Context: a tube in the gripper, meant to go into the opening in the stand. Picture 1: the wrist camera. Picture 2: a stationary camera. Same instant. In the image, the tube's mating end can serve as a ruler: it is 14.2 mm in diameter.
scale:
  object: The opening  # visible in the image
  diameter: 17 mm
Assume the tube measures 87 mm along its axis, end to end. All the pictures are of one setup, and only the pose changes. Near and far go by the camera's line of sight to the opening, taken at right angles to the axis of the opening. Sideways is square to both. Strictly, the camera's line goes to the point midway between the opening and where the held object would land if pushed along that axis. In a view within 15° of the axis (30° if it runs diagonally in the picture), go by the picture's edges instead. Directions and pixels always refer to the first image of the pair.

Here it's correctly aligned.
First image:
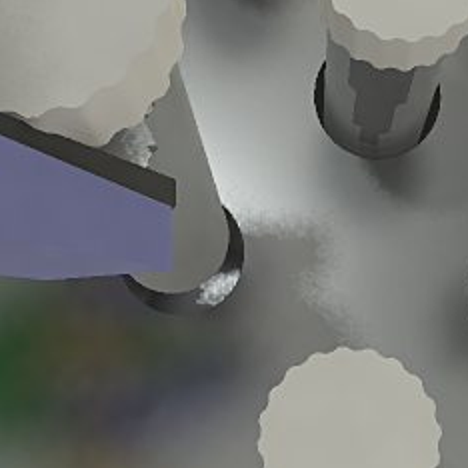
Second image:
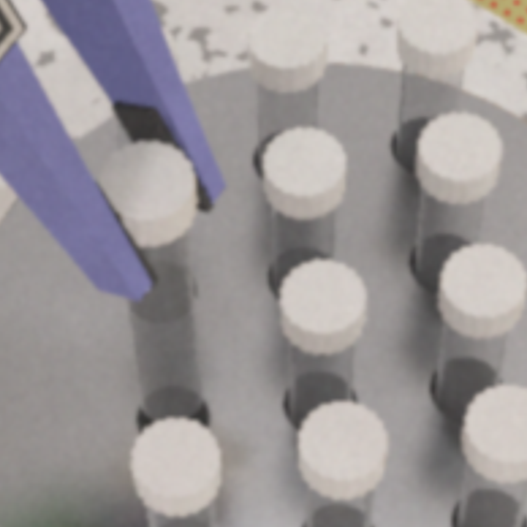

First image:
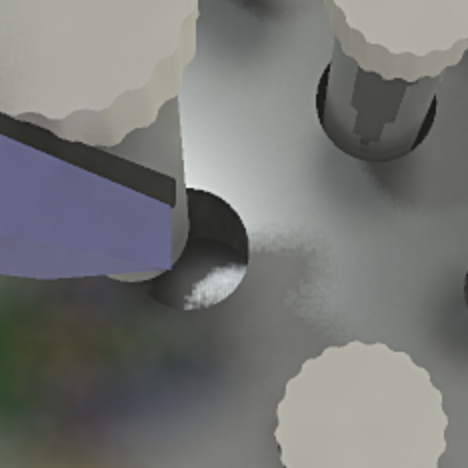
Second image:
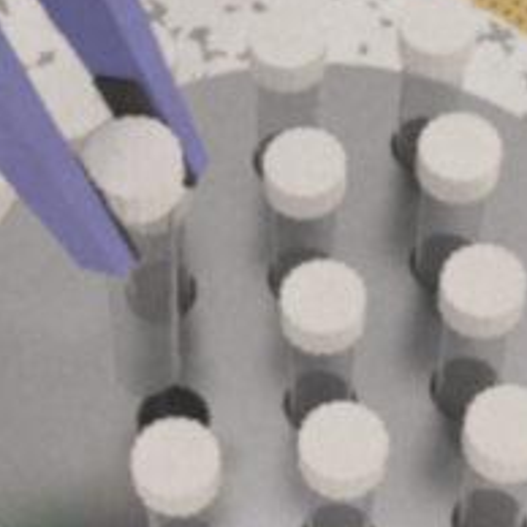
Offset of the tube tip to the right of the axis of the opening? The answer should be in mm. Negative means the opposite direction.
-5.8
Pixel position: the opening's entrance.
(188, 249)

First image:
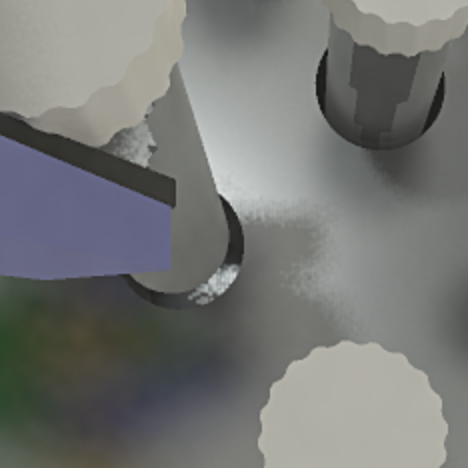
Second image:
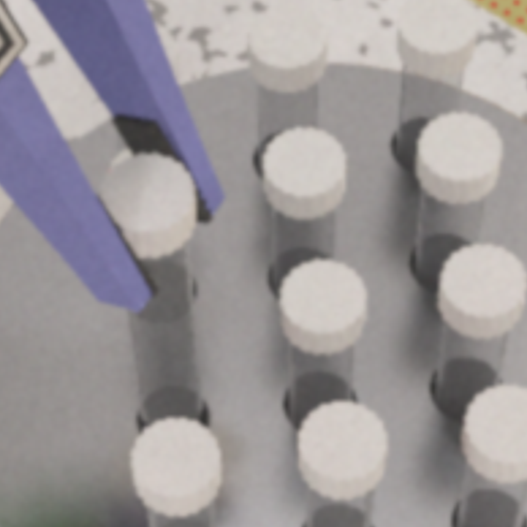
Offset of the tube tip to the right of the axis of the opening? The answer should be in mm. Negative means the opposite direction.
-0.2
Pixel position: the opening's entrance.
(178, 244)

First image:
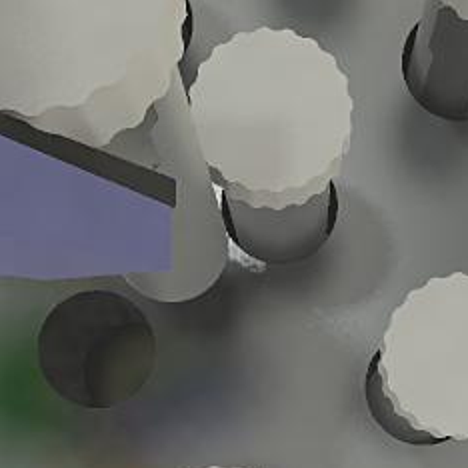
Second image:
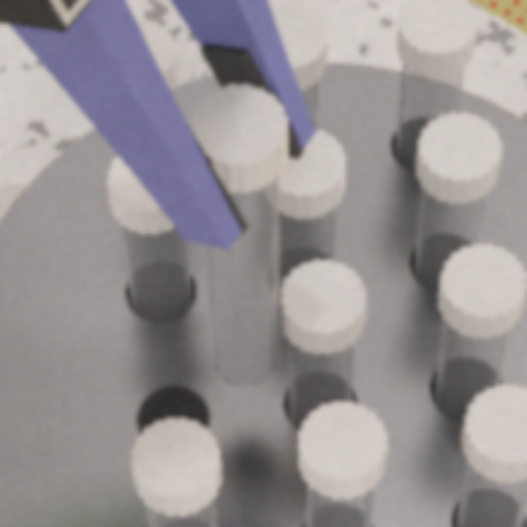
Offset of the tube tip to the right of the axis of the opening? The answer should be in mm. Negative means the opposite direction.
13.3
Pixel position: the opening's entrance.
(96, 349)

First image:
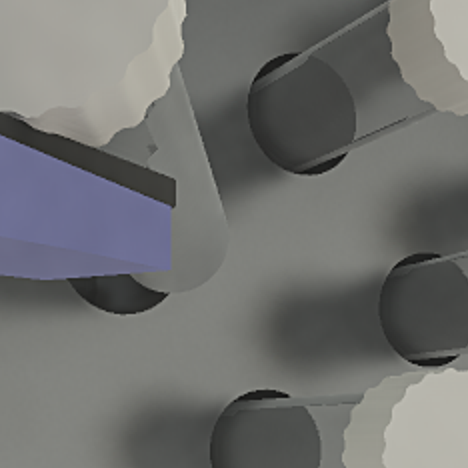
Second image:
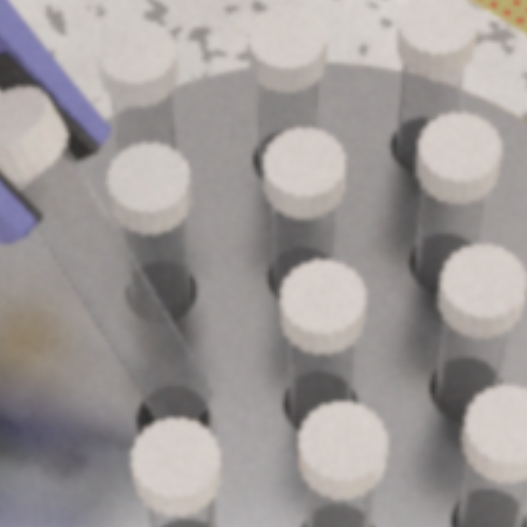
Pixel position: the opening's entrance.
(122, 249)
